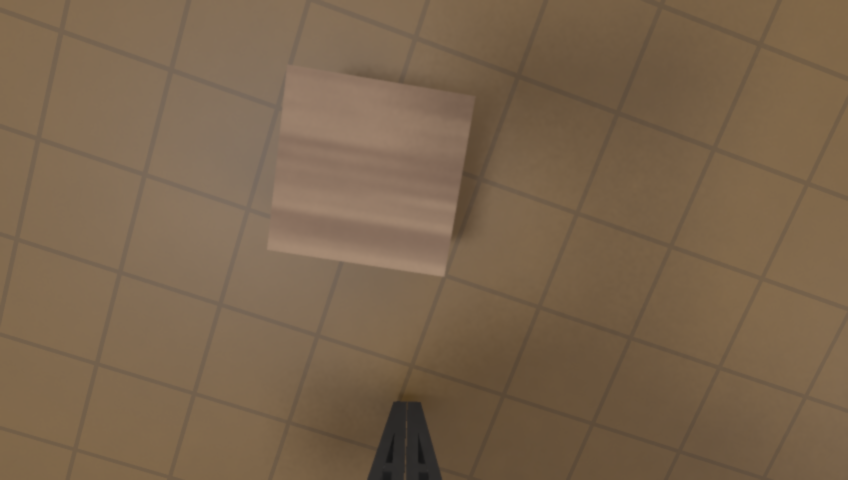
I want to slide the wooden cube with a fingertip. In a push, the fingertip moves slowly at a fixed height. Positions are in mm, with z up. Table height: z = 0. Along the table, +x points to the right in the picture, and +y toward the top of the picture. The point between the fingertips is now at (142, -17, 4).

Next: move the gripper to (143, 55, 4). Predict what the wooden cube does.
It slides, and turns counterclockwise by about 25° (seen from above).

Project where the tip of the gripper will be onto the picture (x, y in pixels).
(410, 159)

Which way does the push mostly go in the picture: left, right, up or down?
up

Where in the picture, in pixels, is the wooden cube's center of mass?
(375, 169)

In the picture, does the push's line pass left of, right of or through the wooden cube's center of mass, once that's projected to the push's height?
Right of it

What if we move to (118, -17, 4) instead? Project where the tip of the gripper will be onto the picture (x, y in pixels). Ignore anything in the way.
(321, 415)
